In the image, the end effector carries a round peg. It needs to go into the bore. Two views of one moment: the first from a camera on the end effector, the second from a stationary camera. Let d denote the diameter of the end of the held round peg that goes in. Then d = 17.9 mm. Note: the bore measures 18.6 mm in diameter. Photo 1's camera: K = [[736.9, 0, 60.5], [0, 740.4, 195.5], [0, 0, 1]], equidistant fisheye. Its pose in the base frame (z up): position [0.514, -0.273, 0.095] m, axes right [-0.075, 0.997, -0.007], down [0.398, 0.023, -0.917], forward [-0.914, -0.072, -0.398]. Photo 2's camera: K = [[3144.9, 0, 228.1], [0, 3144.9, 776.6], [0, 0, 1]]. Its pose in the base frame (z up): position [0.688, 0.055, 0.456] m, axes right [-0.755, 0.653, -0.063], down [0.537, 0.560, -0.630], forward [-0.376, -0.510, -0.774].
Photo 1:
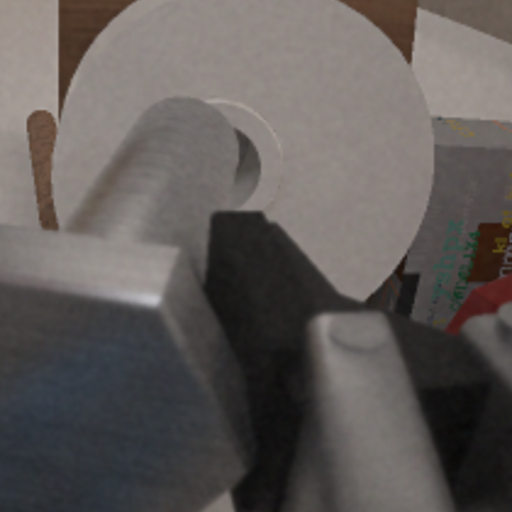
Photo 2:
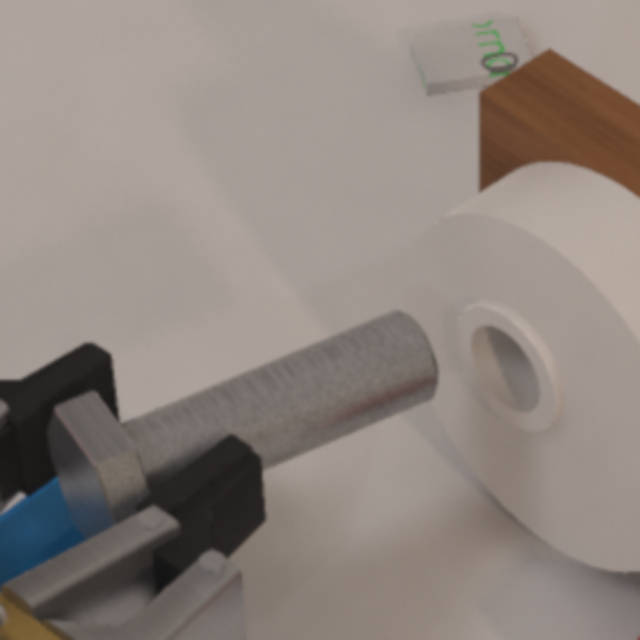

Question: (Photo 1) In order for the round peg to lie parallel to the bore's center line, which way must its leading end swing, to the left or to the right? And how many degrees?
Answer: left, 13°

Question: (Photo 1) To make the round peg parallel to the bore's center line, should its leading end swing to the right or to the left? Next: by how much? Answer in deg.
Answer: left, 13°

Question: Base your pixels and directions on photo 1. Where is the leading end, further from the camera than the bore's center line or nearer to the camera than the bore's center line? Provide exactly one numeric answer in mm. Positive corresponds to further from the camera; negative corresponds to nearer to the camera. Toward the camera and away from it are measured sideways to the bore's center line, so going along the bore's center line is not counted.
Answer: -11.6

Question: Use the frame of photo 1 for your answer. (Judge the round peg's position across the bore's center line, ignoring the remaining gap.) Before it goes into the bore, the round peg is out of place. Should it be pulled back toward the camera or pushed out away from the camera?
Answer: Pushed out

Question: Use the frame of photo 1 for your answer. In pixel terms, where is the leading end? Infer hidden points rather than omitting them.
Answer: (184, 148)

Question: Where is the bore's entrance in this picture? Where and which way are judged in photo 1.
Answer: (212, 171)

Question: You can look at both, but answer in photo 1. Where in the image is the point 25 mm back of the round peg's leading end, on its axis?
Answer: (155, 212)

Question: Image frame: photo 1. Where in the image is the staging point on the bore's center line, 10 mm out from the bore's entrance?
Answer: (218, 192)

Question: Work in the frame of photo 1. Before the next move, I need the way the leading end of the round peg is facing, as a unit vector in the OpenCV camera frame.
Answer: [0.31, -0.39, 0.87]

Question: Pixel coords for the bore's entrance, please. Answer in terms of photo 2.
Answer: (505, 369)

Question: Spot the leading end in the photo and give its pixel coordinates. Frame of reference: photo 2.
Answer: (418, 352)

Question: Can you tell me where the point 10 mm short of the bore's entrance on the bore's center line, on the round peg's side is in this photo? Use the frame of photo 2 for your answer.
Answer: (466, 395)

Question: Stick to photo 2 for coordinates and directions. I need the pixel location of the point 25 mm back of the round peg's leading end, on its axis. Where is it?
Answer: (299, 402)

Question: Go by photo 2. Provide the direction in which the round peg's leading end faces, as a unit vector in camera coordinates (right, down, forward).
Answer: [0.89, -0.40, 0.24]

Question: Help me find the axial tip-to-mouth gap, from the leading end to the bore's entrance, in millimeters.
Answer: 15.5 mm

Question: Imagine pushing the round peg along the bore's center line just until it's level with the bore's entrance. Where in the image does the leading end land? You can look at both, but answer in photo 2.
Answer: (479, 311)

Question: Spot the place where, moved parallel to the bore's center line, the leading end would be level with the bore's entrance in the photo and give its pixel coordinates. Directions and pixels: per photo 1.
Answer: (177, 119)

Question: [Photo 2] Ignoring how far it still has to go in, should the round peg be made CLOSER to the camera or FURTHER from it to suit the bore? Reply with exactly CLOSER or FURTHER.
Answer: FURTHER

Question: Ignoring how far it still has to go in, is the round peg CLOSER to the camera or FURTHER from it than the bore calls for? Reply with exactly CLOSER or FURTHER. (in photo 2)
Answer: CLOSER
